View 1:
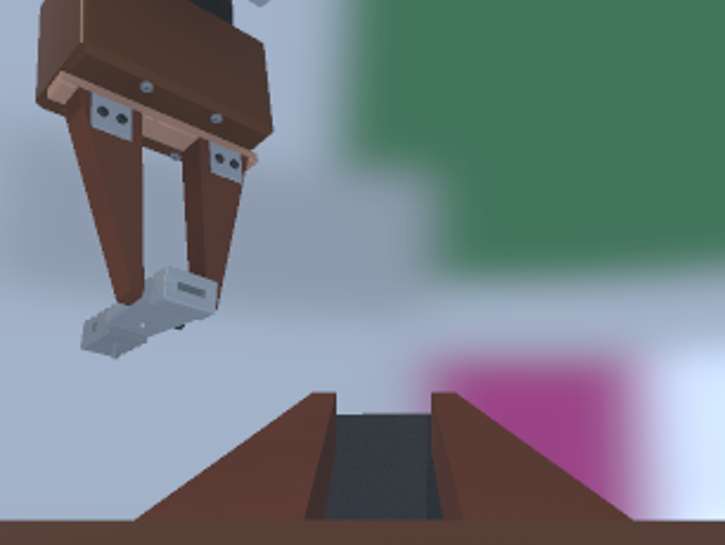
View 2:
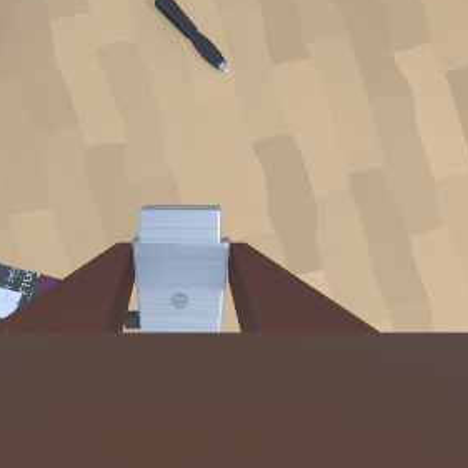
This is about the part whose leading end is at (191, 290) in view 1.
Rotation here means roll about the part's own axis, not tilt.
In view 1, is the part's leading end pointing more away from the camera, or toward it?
Toward
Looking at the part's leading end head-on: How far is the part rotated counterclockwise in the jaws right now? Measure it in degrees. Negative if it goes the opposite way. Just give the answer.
-4
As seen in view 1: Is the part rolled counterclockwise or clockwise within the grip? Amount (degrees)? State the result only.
Clockwise, 4°
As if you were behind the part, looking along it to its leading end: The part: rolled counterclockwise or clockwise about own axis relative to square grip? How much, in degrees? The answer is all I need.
Counterclockwise, 4°
